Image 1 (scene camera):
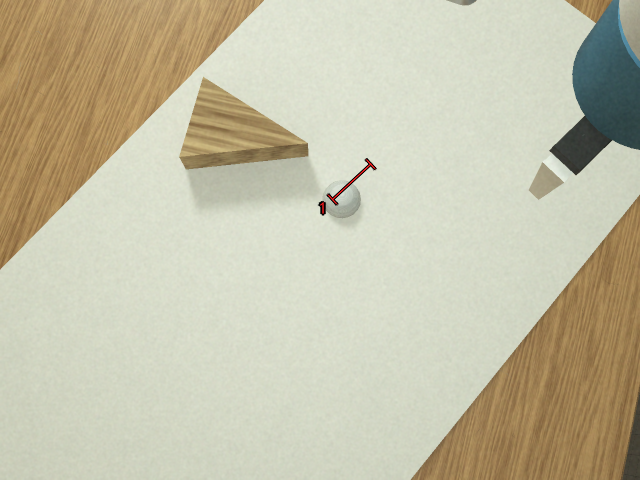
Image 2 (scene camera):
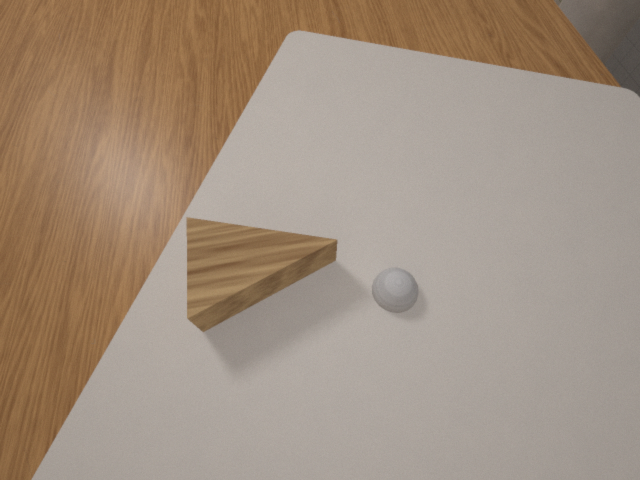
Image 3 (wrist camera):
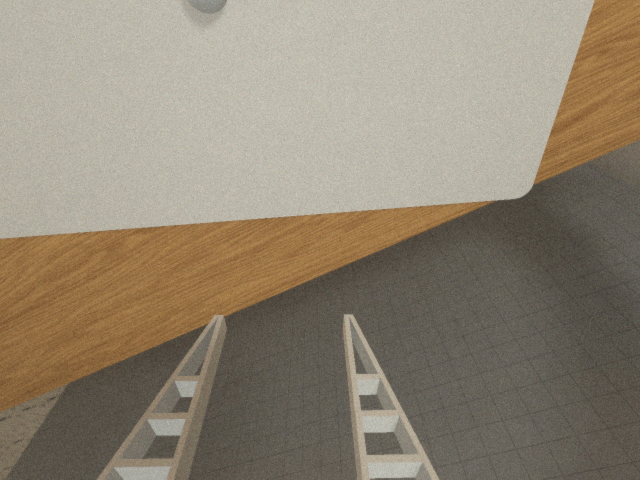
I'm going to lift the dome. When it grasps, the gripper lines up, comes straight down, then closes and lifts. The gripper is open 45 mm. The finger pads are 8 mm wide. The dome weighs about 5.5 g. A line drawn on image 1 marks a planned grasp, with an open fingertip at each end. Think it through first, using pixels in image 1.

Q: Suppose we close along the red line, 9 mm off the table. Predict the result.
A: Open fingertips: (332, 199) and (370, 164)
Way in: a finger hits the dome at (334, 200).
Answer: A finger hits the dome on the way in.
